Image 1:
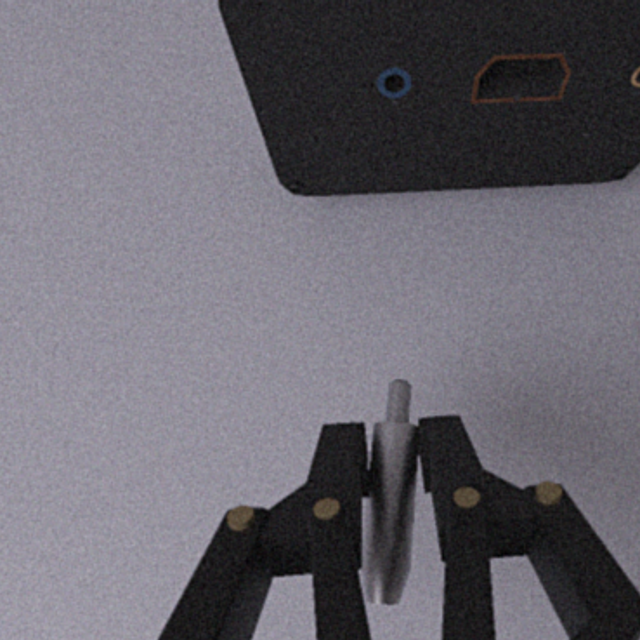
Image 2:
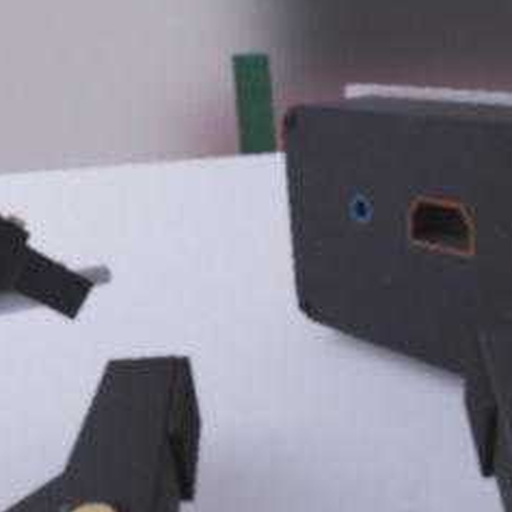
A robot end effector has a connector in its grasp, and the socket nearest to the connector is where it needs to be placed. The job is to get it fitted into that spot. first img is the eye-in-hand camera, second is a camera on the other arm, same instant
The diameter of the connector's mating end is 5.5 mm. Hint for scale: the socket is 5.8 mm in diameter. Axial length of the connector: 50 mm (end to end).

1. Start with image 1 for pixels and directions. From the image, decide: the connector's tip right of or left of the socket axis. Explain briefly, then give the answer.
Tip at (400, 381), socket at (394, 83)
Gap along the axis ≈ 82.9 mm
Pushed straight in, it lands at (378, 94)
Its miss has a component of 16.7 px left
Scale that way ≈ 3.66 px/mm
Offset = 16.7 / 3.66 = 4.6 mm
So: Left

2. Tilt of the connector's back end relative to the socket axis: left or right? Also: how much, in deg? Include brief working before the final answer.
Tip at (400, 381)
30 mm back along its center line: (390, 509)
If it were straight, that would be at (410, 509)
The difference has a component of 19.8 px left
At about 4.46 px/mm, that's 19.8 / 4.46 = 4.4 mm
Its back end leans asin(4.4 / 30) = 8° that way, so its tip points right
So: Left, 8°

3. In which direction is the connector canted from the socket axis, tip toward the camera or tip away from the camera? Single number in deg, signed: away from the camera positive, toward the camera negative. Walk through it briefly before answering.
If it were straight, the connector would be seen about 73° from end-on
It's seen about 72° from end-on
Its back end leans 73 - 72 = 1° toward the camera, so its tip points away from the camera
So: 1

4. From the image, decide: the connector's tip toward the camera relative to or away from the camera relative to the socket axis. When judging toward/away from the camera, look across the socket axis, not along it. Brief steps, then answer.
Image 1: tip at (400, 381), socket at (394, 83)
Image 2: tip at (108, 273), socket at (360, 209)
Let g be the gap along the axis, d the offset away from image 1's camera, and s the offset to the right in image 1
s ≈ -4.6 mm
In image 1 it looks 58.7 mm out along the axis: 0.68 g + 0.73 d + 0.02 s = 58.7
In image 2 it looks 1.9 mm across the axis (down is positive): 0.97 d + 0.22 s = 1.9
Solving: g = 83.2 mm, d = 3.0 mm
So: Away
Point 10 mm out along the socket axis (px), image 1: (396, 114)
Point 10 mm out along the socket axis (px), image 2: (335, 214)
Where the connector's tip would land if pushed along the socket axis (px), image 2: (352, 217)
